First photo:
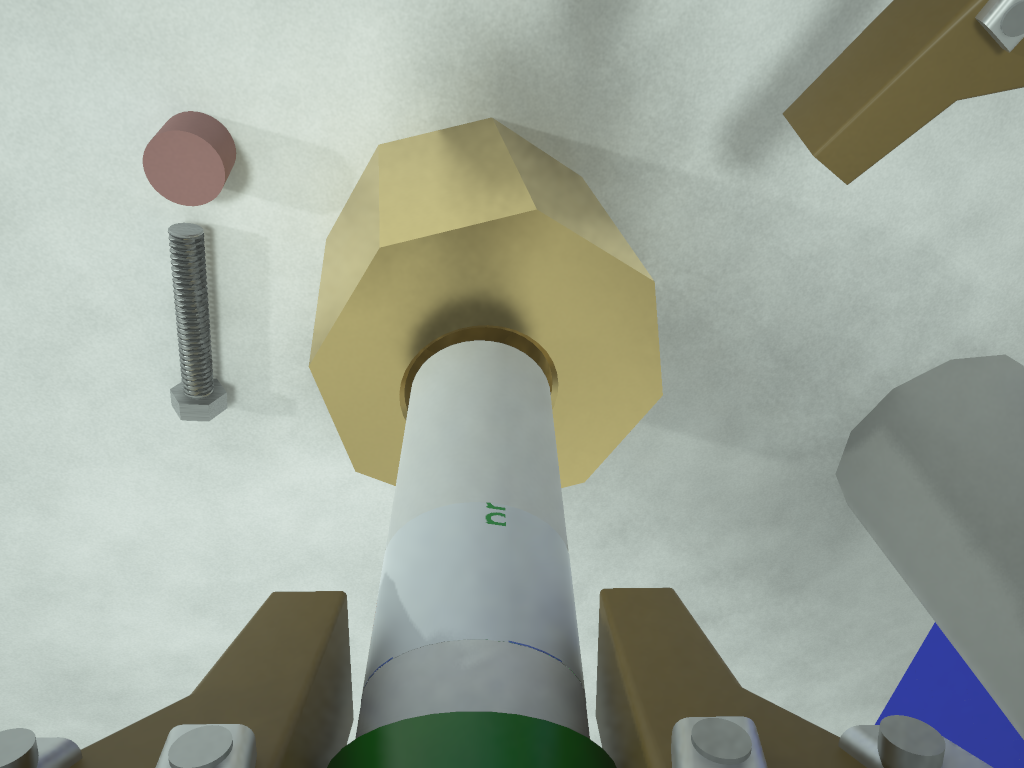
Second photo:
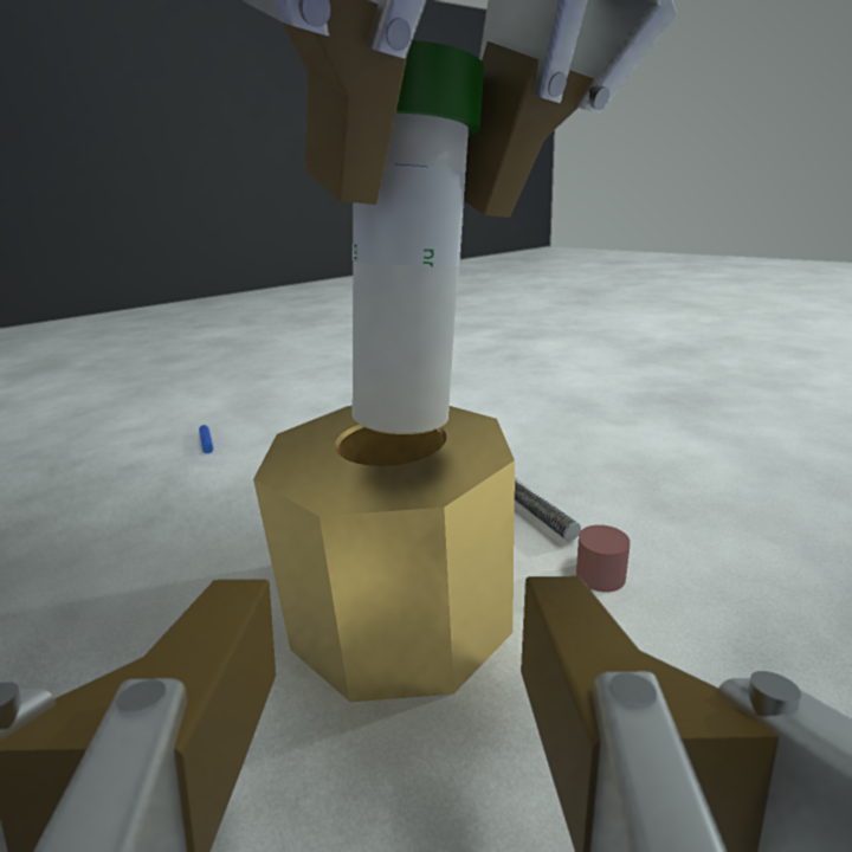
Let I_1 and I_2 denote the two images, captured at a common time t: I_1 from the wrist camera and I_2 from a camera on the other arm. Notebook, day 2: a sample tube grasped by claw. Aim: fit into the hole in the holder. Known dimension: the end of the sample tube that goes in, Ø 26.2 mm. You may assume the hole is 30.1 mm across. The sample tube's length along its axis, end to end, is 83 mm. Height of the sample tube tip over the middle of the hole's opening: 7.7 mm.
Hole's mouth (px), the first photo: (480, 394)
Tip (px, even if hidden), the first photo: (480, 396)
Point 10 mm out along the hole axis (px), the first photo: (486, 425)
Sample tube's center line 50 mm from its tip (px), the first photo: (476, 623)
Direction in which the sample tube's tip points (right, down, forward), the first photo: [-0.02, -0.58, 0.82]
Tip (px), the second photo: (400, 419)
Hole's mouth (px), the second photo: (390, 439)
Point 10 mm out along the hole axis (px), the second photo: (387, 407)
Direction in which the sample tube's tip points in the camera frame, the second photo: [-0.05, 0.94, 0.33]
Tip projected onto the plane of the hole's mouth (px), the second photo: (402, 444)
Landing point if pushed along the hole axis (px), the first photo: (476, 374)

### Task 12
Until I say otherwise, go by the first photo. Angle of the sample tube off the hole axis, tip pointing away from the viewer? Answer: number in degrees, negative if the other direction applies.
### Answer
1

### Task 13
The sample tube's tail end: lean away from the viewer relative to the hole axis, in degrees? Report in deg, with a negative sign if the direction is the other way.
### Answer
-1

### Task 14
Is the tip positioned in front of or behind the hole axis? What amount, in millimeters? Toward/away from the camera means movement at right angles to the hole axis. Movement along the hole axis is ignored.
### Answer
In front, 5.1 mm

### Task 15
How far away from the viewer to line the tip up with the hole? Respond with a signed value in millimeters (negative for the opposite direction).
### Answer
5.1

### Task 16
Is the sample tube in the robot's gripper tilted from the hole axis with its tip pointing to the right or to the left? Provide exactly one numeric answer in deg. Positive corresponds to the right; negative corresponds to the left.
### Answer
7

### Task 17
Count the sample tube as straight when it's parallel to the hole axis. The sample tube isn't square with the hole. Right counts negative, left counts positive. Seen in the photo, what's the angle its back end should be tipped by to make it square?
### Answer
-7°

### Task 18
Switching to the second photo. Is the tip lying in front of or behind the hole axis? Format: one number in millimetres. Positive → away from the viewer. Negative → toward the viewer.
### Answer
-4.0

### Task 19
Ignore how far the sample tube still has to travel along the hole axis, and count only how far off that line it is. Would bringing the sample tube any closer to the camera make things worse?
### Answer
Yes
